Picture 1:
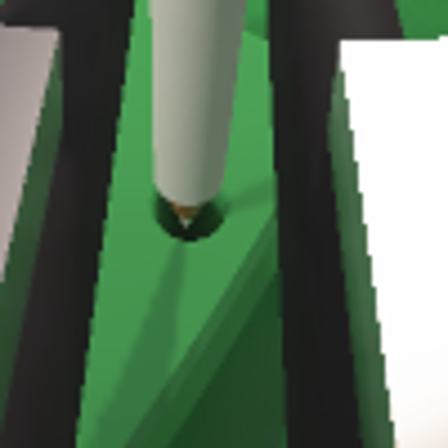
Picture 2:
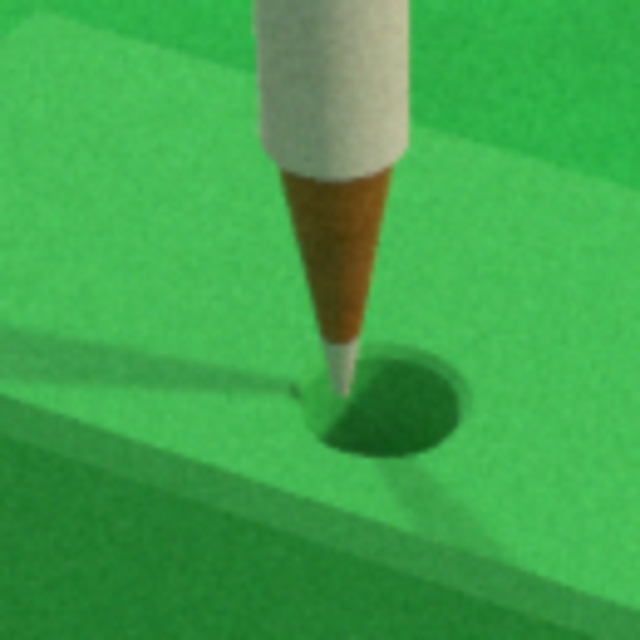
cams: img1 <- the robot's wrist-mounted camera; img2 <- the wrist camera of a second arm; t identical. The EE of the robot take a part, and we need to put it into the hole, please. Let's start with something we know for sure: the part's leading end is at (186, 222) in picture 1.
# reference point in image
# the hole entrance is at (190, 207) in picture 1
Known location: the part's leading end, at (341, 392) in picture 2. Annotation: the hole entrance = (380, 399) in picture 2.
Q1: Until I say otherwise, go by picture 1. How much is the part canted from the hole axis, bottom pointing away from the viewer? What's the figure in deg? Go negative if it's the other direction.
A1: 1.8
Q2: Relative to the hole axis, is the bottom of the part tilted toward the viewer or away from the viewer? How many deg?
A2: Away, 1.8°
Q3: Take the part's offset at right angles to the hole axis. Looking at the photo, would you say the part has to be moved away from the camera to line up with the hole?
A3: Yes
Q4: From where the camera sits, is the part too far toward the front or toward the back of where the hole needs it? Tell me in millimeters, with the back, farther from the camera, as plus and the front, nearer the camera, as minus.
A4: -2.9 mm
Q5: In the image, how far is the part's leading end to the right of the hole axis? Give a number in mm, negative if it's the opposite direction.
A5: -0.6
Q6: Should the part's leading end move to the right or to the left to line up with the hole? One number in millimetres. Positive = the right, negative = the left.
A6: 0.6
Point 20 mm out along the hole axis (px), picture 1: (192, 161)
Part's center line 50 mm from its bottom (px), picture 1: (193, 97)
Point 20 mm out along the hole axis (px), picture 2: (386, 175)
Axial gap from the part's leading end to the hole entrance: 0.2 mm
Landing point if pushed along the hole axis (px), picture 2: (341, 393)
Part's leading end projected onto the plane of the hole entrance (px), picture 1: (186, 223)
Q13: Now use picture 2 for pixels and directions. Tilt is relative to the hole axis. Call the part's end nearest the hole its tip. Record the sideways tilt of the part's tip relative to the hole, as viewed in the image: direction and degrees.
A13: Right, 1.8°
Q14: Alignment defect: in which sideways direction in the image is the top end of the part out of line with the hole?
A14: Left
